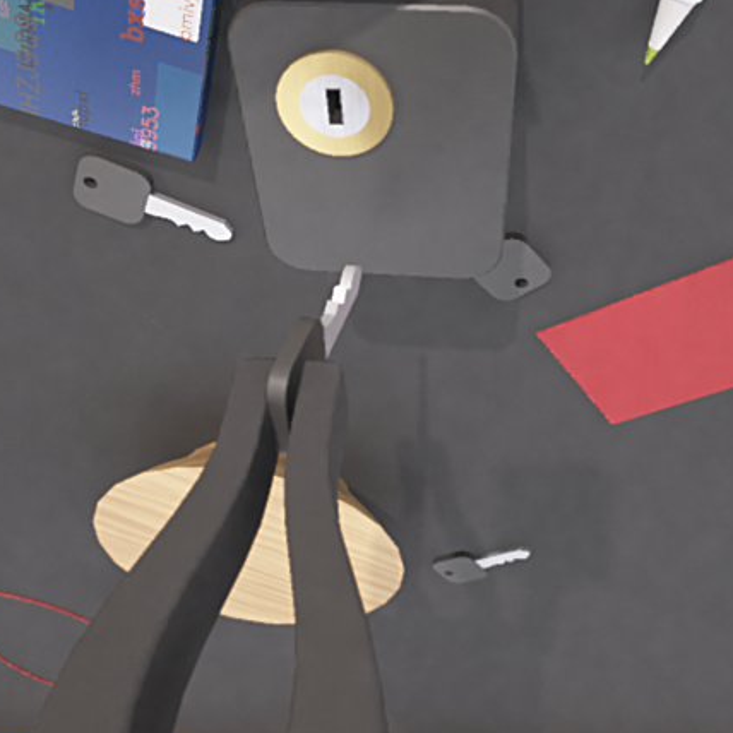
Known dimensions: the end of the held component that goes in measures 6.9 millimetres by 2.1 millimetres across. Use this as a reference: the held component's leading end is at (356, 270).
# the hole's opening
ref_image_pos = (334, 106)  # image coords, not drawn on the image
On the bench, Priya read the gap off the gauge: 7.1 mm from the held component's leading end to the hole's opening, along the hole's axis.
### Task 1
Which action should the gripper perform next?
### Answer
Swing the held component's back end 9° to the right and 4° away from the viewer, pivoting on its tip. Shift the held component 11.6 mm to the left and 31.9 mm toward the viewer. Then push it straight in.
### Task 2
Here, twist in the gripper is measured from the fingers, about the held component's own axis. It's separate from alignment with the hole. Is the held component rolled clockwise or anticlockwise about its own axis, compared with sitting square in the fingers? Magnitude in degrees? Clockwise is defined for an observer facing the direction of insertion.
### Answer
1° clockwise
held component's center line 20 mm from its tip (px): (325, 332)
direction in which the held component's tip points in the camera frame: [0.23, -0.63, 0.74]
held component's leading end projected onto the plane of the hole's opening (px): (361, 247)
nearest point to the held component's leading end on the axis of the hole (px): (328, 128)
